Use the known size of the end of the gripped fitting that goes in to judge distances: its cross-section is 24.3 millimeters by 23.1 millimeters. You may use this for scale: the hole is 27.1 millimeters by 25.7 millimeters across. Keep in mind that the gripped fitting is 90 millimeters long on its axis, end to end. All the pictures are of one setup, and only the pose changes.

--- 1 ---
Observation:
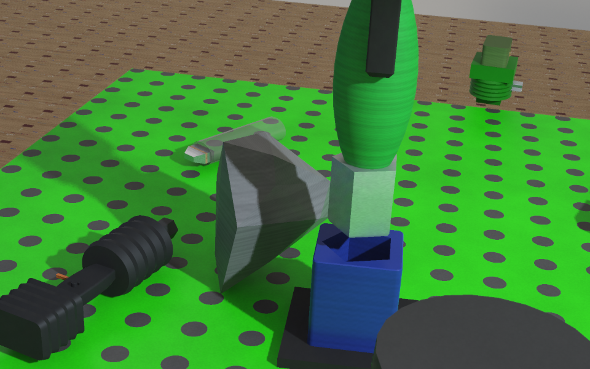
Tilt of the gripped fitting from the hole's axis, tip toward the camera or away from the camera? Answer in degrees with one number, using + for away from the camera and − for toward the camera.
0

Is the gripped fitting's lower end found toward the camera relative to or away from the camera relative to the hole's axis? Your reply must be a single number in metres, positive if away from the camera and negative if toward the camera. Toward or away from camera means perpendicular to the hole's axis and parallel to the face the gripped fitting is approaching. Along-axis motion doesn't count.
0.0000

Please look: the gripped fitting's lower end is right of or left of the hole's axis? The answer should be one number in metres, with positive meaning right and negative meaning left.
0.0000

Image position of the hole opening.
(359, 245)

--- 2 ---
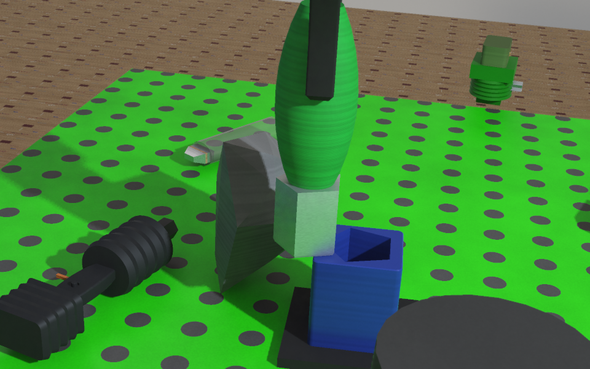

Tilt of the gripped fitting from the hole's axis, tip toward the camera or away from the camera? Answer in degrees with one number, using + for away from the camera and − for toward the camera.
-1

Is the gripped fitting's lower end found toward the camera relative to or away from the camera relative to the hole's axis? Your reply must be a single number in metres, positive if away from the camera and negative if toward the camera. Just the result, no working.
-0.0026

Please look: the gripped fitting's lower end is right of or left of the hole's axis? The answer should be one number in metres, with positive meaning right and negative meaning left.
-0.0197

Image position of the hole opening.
(359, 245)

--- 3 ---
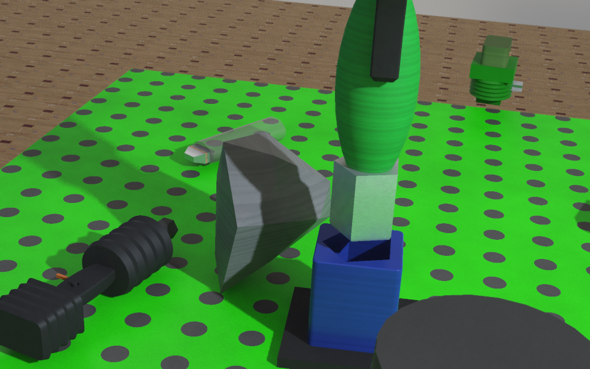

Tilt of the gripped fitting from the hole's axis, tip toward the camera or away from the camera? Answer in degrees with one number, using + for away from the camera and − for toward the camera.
0

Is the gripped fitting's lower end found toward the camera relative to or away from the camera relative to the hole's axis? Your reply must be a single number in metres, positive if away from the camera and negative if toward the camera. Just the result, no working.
0.0000

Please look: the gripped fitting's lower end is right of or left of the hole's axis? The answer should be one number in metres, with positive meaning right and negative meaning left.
0.0007

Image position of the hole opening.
(359, 245)

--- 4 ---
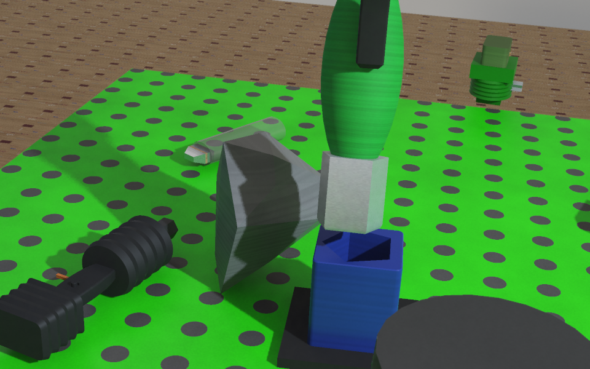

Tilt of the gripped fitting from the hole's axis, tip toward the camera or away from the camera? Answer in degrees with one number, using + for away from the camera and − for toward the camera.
-16

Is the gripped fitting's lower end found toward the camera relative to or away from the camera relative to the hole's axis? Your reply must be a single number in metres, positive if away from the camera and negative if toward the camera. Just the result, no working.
-0.0063

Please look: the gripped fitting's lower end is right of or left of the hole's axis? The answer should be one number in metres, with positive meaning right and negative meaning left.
-0.0049

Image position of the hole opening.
(359, 245)

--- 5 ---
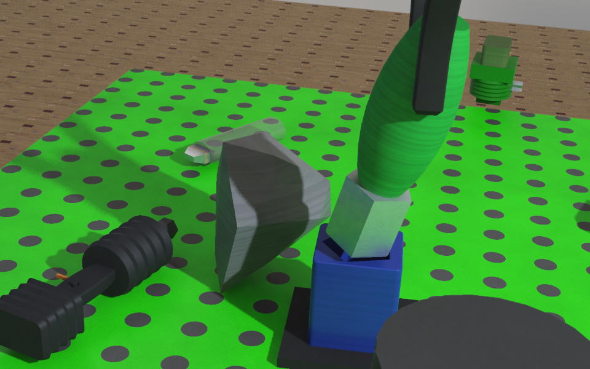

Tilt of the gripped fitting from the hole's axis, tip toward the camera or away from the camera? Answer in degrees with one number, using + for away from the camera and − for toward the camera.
8

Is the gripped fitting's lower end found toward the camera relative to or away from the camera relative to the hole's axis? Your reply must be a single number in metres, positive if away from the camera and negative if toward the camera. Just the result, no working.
-0.0053

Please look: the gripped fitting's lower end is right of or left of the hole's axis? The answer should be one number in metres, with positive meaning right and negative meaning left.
-0.0008

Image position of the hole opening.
(359, 245)

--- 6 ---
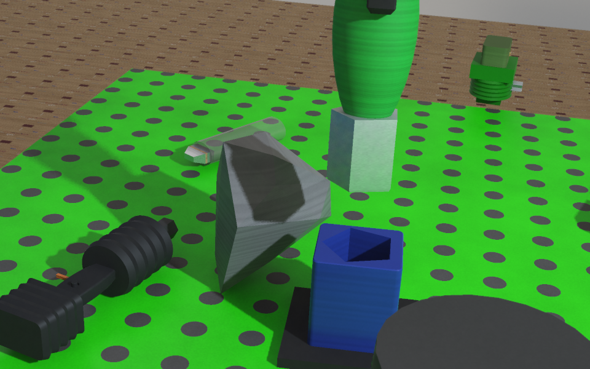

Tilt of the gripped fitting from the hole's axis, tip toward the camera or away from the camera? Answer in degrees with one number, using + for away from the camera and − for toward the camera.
-5

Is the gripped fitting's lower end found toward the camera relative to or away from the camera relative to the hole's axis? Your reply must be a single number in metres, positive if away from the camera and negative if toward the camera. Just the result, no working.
-0.0033

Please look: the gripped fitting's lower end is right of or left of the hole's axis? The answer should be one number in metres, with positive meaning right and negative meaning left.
-0.0014

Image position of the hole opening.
(359, 245)

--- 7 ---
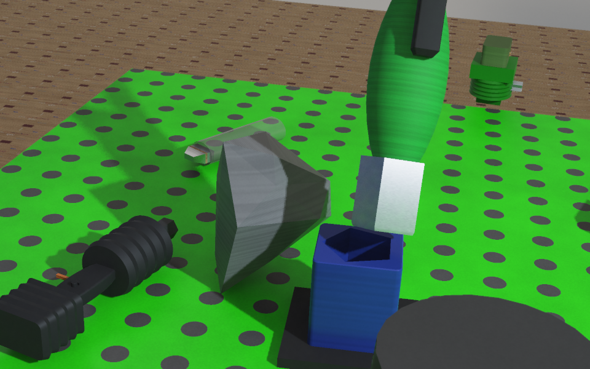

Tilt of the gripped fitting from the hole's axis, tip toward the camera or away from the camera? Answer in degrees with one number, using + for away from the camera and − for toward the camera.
-24

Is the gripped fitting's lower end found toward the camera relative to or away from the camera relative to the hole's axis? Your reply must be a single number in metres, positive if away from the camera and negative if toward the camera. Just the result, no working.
-0.0031

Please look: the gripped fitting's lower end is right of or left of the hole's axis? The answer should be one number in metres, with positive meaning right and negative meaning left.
0.0089

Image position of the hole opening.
(359, 245)

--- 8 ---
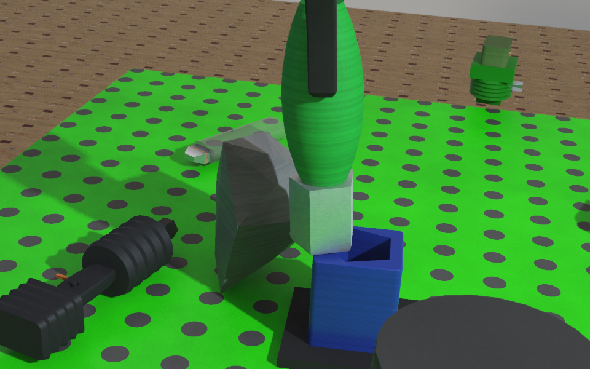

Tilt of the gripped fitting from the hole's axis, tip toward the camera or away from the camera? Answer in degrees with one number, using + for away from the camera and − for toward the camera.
0

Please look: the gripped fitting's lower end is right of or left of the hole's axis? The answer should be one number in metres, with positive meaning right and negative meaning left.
-0.0133

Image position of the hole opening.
(359, 245)
